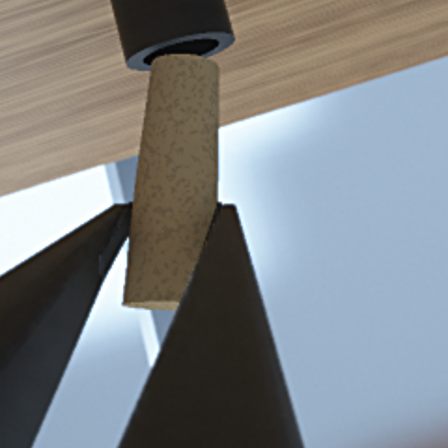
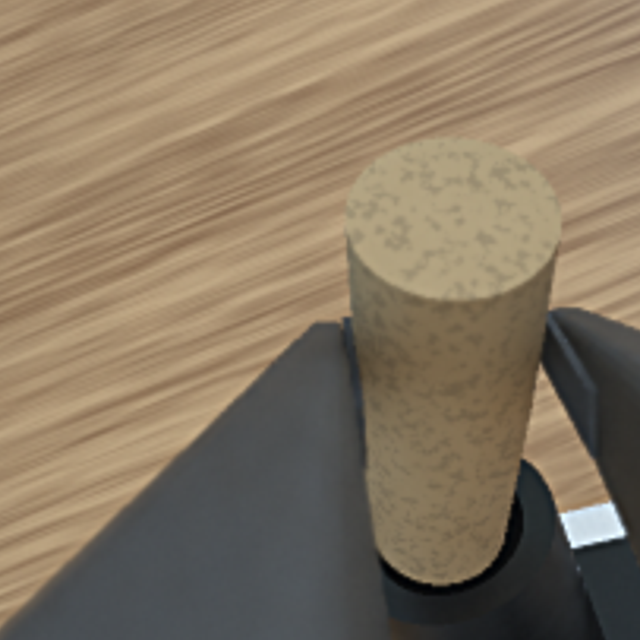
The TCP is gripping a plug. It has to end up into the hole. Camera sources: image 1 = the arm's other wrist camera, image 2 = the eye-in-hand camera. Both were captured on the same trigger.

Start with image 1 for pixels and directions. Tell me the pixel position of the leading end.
x=185, y=66

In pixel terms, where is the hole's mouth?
x=181, y=52

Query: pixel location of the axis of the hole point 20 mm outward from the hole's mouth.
x=207, y=150

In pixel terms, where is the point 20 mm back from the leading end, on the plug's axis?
x=178, y=168

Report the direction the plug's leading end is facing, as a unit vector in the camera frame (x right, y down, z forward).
[0.00, -0.93, 0.37]

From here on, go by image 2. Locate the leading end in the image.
x=437, y=522

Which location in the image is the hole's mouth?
x=447, y=528

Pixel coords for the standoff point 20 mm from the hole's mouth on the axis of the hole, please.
x=387, y=393

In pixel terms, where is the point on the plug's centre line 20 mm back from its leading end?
x=443, y=403

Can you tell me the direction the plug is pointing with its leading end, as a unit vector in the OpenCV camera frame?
[0.05, 0.69, 0.73]

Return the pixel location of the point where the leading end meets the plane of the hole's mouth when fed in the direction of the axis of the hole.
x=447, y=543

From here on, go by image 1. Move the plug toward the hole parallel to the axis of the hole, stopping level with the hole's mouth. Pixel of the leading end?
x=181, y=50

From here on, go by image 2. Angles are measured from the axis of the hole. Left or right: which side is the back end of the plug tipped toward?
Right

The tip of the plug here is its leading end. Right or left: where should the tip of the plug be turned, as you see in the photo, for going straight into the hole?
right

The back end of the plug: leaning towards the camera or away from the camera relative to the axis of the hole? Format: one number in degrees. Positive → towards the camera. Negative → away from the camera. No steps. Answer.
13.6

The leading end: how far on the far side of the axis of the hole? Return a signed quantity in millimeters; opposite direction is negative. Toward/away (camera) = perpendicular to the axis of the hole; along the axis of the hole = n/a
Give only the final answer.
-1.6

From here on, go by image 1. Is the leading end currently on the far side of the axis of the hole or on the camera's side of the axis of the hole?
Camera's side

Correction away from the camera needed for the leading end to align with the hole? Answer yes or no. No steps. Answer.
Yes
